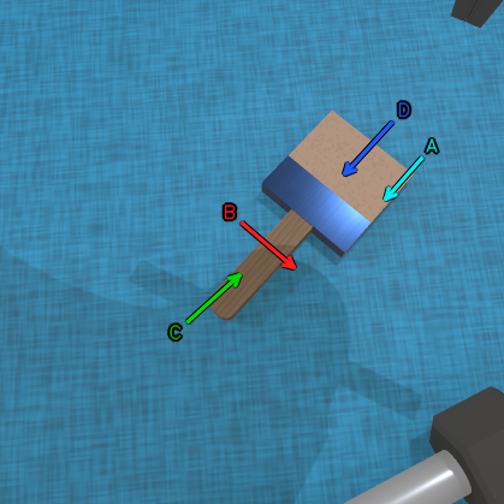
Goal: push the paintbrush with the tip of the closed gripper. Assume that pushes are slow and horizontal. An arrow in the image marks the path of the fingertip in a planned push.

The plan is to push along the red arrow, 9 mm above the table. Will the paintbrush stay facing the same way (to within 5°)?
No
